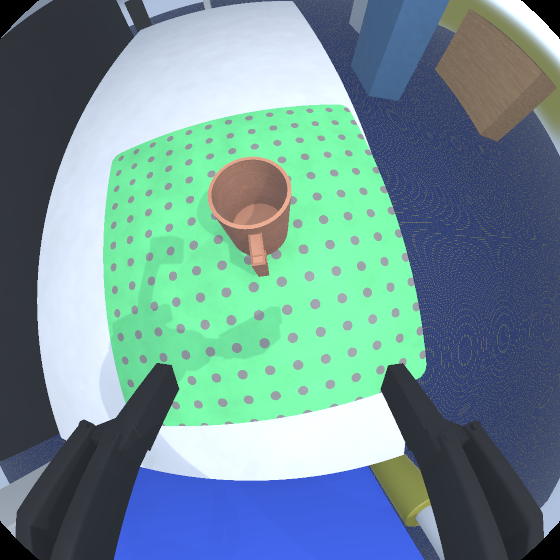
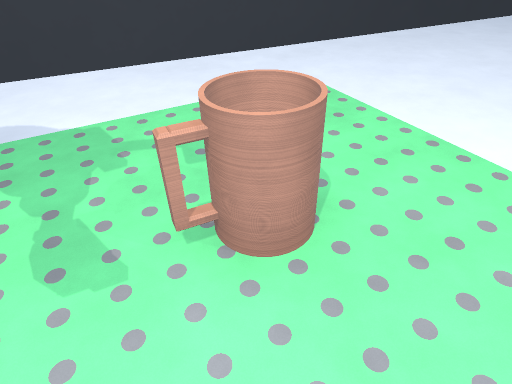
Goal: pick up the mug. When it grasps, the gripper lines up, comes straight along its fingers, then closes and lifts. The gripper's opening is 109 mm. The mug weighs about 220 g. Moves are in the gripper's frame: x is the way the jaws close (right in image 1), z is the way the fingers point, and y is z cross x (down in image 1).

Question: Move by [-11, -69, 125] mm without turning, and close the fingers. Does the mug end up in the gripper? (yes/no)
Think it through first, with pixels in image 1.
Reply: Open fingertips: [209, 222] and [327, 221]
Their height above the table: 78 mm
Way in: clear.
The fingers overlap it by 25 mm from their tips.
Width at the pads: 62 mm
Once gripped, the pads press on it about 30° from head-on.
Weight: about 220 g
Center of mass: [255, 220]
The pads can hold that.
Answer: yes

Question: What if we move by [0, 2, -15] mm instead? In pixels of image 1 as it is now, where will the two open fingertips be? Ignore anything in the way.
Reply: [166, 400] and [393, 400]

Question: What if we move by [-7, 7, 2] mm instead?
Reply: [169, 382] and [368, 385]

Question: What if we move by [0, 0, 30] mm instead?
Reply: [193, 346] and [366, 346]

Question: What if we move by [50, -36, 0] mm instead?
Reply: [268, 321] and [472, 311]
